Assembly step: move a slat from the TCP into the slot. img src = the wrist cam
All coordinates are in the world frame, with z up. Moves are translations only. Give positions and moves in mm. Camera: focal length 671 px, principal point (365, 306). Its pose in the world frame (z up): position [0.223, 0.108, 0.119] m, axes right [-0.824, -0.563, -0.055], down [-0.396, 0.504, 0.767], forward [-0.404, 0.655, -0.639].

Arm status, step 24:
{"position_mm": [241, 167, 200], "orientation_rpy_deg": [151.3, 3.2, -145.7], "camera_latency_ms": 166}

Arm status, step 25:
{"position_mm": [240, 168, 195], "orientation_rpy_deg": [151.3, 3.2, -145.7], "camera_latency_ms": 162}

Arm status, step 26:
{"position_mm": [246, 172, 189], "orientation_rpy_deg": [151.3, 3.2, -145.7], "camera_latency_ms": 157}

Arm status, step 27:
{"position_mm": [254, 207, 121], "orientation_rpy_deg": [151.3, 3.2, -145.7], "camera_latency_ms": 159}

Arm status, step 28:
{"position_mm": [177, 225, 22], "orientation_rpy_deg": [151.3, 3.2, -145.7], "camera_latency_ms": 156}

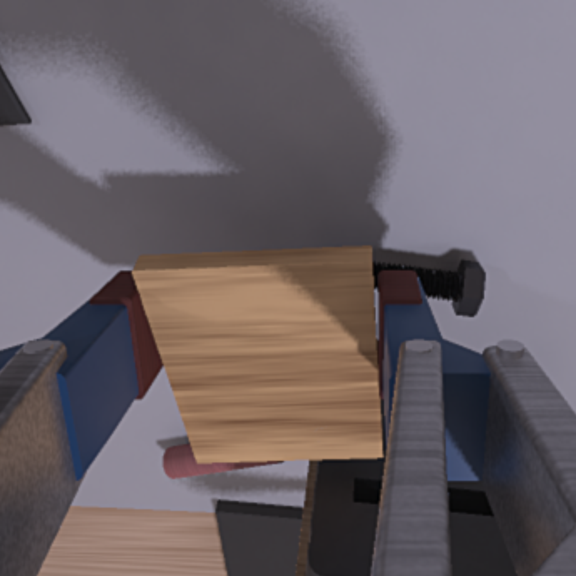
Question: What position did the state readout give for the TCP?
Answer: [177, 225, 22]

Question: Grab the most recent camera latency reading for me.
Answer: 156 ms

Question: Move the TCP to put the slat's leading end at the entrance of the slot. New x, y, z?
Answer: [135, 210, 28]
